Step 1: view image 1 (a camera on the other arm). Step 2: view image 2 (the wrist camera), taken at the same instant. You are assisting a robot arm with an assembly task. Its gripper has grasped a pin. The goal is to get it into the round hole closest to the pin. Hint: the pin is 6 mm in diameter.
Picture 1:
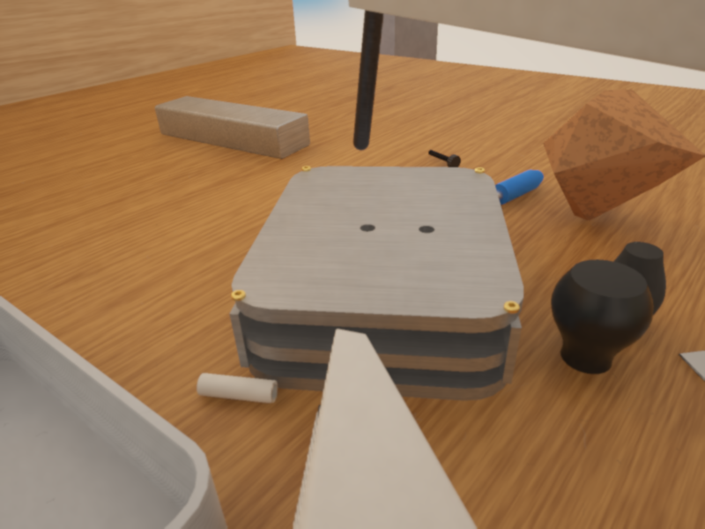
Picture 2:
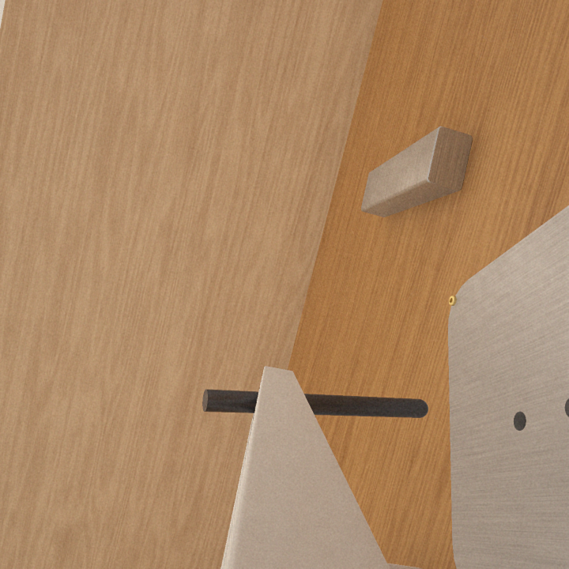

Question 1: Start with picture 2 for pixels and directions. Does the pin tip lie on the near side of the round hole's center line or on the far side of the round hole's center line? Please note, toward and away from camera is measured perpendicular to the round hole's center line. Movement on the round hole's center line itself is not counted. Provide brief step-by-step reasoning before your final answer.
Picture 2: tip at x=426, y=408, round hole at x=519, y=421
Picture 1: tip at x=360, y=149, round hole at x=367, y=227
Let g be the gap along the axis, d the offset away from picture 2's camera, and s the offset downward in picture 2
s ≈ 2.1 mm
In picture 2 it looks 27.2 mm out along the axis: 0.8 g + 0.6 d = 27.2
In picture 1 it looks -1.9 mm across the axis (right is positive): -0.92 d - 0.39 s = -1.9
Solving: g = 33.1 mm, d = 1.2 mm
So: Far side

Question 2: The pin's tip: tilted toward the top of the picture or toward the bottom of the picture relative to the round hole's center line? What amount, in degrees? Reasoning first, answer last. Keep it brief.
Tip at x=426, y=408
50 mm back along its center line: x=282, y=403
If it were straight, that would be at x=277, y=378
The difference has a component of 22.2 px toward the bottom of the picture
At about 3.45 px/mm, that's 22.2 / 3.45 = 6.4 mm
Its rear end leans asin(6.4 / 50) = 7° that way, so its tip points toward the top of the picture
So: 7 degrees up

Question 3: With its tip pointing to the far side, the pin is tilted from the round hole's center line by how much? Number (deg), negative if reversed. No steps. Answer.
11

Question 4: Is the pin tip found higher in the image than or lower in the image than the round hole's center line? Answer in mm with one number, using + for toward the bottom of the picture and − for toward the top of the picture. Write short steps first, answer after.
Tip at x=426, y=408, round hole at x=519, y=421
Gap along the axis ≈ 33.0 mm
Pushed straight in, it lands at x=516, y=426
Its miss has a component of 6.4 px toward the bottom of the picture
Scale that way ≈ 3.07 px/mm
Offset = 6.4 / 3.07 = 2.1 mm
So: 2.1
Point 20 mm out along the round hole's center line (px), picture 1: x=366, y=181
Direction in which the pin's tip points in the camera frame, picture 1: [-0.08, 0.72, 0.69]
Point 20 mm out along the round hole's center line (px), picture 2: x=465, y=410
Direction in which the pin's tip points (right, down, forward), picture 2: [0.93, 0.12, 0.36]
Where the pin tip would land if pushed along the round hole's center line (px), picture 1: x=362, y=229

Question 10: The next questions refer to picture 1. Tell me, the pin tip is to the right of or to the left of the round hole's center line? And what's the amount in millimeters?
1.9 mm left

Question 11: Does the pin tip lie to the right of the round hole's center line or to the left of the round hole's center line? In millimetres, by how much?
1.9 mm left
